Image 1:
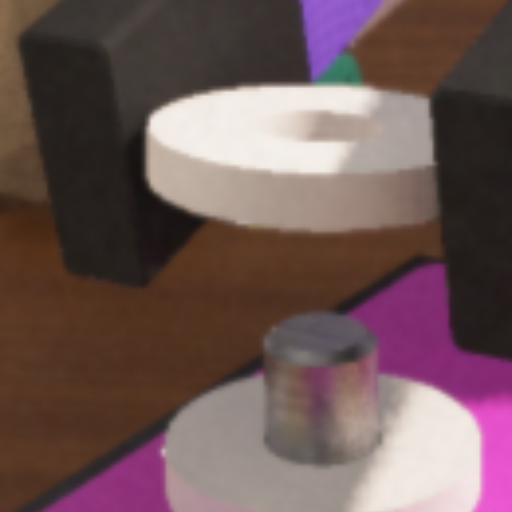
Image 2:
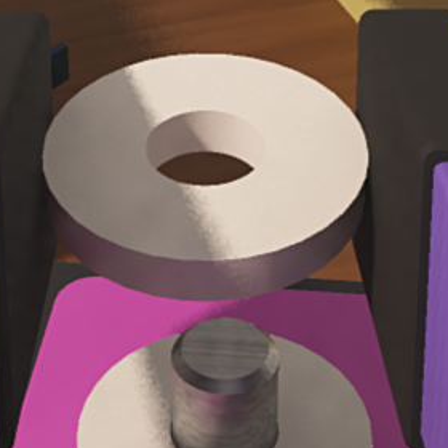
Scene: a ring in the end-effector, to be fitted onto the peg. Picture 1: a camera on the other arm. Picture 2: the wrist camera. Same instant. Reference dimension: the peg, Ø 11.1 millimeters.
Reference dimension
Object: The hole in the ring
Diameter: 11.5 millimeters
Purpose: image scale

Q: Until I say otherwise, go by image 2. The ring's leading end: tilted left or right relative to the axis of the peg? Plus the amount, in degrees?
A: 0°
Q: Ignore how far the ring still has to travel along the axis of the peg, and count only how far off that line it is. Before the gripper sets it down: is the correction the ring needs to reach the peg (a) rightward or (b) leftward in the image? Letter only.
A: a
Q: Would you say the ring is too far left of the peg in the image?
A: Yes
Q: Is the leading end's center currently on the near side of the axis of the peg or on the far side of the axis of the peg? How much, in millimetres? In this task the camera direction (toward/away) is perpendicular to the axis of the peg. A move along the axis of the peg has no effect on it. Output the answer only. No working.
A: far side, 3.8 mm
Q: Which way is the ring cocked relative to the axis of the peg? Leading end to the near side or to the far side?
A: far side
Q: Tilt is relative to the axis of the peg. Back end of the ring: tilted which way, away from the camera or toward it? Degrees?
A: Toward the camera, 5°
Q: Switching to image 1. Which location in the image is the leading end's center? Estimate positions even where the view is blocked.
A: [318, 181]
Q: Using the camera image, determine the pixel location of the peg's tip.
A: [320, 332]
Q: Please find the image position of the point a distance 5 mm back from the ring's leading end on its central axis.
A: [319, 128]
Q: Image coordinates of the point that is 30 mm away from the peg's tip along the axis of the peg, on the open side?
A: [316, 33]
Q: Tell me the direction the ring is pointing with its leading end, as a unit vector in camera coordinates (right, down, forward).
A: [-0.02, 0.96, 0.27]
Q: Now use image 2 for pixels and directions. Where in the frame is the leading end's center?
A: [205, 188]
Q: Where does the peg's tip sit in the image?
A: [225, 347]
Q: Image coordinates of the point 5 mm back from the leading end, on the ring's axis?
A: [205, 148]
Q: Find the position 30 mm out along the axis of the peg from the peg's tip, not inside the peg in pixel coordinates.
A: [226, 97]
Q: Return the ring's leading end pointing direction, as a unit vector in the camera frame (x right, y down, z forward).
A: [0.00, 0.83, 0.55]
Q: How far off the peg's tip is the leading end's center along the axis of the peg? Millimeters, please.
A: 17.1 mm
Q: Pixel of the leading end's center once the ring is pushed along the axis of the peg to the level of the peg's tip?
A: [205, 322]
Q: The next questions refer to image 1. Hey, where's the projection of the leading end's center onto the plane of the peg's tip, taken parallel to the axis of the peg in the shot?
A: [320, 350]
